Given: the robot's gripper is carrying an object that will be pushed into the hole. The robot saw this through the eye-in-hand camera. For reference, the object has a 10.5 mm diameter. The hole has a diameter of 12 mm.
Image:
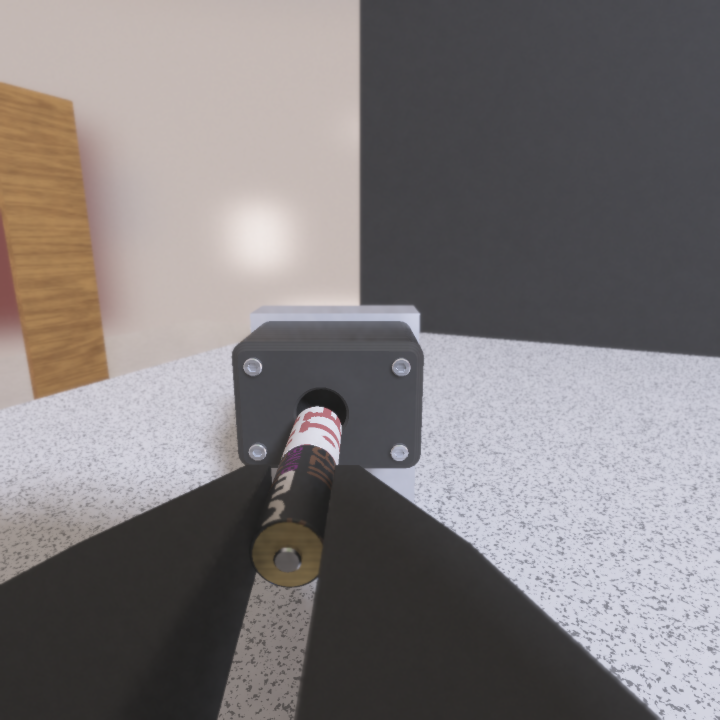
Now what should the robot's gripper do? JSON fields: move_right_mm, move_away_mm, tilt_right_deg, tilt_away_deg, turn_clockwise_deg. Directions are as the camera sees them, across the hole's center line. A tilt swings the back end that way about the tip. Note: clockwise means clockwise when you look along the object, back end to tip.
{"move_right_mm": -0.1, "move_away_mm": -0.3, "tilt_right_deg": 0, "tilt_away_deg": 0, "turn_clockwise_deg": 0}
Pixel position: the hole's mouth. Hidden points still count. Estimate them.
[321, 414]
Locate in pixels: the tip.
[317, 428]
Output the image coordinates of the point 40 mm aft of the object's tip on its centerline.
[292, 537]
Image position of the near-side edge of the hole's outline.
[326, 390]
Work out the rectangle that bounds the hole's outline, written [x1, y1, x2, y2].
[296, 390, 346, 437]
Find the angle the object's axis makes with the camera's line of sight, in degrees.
22°
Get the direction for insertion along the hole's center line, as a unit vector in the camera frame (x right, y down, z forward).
[0.01, -0.24, 0.97]
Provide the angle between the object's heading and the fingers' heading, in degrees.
0°
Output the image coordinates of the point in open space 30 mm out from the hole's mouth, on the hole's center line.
[306, 474]
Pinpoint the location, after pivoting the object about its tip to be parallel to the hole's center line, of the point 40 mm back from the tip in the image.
[291, 538]
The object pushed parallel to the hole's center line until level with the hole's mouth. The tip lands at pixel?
[321, 415]
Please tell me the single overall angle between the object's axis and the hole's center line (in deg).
0°
